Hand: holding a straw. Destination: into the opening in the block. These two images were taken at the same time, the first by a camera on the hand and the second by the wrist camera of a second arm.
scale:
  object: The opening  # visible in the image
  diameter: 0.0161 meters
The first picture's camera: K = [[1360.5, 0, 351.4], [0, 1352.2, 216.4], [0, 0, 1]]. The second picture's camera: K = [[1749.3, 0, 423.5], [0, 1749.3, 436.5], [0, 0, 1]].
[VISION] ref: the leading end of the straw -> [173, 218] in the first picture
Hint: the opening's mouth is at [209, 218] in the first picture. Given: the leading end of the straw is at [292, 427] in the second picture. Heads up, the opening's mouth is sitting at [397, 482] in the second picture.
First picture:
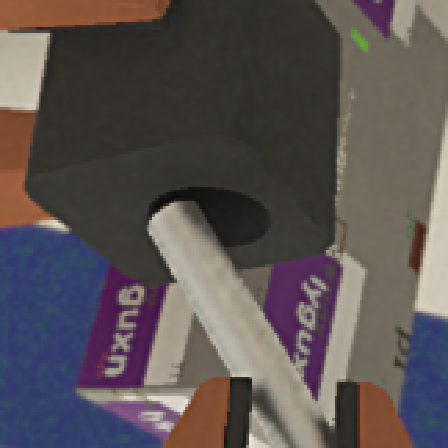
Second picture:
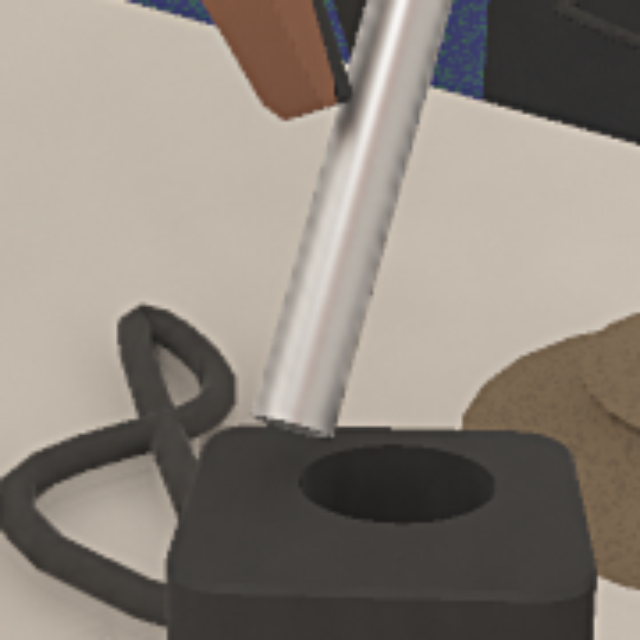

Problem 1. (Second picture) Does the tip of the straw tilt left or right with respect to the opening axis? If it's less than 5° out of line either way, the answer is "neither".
left

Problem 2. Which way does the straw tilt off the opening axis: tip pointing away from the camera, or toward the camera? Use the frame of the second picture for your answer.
toward

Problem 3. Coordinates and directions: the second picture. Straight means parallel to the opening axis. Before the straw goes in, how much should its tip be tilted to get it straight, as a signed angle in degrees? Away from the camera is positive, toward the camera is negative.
+28°

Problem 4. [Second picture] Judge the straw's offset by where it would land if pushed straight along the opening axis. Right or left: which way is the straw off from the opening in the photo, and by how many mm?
Left, 9 mm
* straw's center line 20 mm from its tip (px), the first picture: [249, 347]
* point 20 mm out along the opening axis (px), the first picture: [197, 359]
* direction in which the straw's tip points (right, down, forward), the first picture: [-0.50, -0.76, 0.42]
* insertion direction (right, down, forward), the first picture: [0.03, -0.87, 0.50]
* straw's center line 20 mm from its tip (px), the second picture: [356, 193]
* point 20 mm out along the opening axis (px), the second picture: [403, 245]
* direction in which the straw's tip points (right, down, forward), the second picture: [-0.26, 0.96, -0.12]
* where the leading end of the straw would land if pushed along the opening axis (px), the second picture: [292, 478]
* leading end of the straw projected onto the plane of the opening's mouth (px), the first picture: [176, 186]
